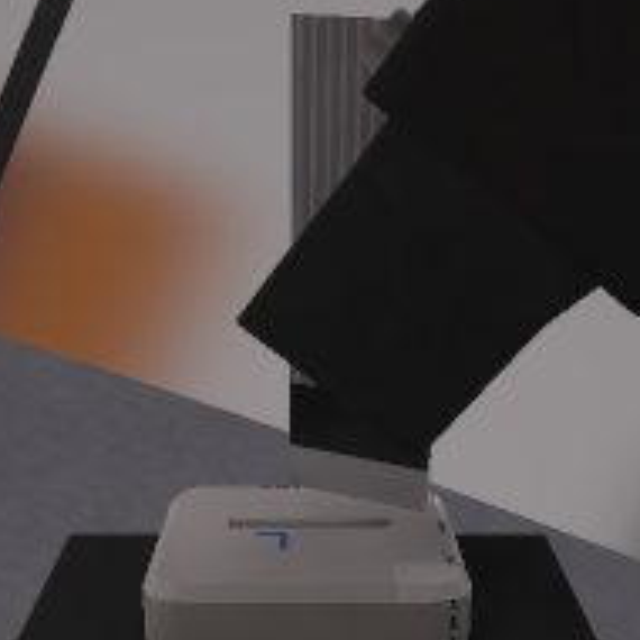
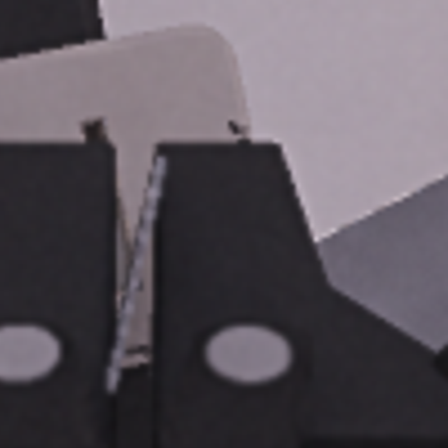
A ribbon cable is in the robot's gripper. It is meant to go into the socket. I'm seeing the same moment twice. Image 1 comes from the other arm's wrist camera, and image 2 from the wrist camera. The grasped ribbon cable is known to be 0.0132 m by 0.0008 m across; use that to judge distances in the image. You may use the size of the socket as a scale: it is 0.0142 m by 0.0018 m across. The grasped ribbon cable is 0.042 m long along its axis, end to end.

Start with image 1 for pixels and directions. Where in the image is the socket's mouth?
(310, 523)
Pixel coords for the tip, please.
(357, 496)
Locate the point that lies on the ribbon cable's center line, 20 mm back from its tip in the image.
(363, 282)
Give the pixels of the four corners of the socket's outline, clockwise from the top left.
(232, 520), (389, 520), (390, 526), (231, 526)
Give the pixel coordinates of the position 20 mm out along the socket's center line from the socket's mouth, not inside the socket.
(310, 302)
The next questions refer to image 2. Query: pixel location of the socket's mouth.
(111, 207)
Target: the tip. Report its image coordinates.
(135, 255)
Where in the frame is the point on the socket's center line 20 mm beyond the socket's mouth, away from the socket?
(152, 194)
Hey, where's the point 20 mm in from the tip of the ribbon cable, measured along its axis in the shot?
(136, 262)
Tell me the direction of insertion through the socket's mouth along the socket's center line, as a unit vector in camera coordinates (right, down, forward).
[-0.19, 0.01, 0.98]
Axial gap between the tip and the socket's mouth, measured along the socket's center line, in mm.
2 mm
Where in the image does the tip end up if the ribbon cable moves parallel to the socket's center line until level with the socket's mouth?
(131, 255)
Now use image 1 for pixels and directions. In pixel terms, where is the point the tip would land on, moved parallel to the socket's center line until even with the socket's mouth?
(356, 520)
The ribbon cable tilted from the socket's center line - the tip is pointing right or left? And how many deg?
1 degree left
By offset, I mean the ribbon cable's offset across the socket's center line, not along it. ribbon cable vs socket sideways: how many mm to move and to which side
4 mm, left
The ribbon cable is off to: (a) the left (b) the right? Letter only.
b
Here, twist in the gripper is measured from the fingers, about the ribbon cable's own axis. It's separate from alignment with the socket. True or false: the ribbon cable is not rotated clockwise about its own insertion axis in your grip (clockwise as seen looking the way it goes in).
False
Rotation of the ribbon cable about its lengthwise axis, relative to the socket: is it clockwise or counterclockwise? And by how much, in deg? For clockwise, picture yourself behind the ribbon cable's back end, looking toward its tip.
25 degrees clockwise
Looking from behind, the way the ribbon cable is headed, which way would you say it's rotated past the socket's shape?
Clockwise.
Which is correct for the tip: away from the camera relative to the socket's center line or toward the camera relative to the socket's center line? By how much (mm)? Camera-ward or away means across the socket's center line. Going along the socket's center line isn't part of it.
1 mm away
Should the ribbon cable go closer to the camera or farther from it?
Closer
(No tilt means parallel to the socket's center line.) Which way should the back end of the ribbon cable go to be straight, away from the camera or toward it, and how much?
Away from the camera, 9 degrees.
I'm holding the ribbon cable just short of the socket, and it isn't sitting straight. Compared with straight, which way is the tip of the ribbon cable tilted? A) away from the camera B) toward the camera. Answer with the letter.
A
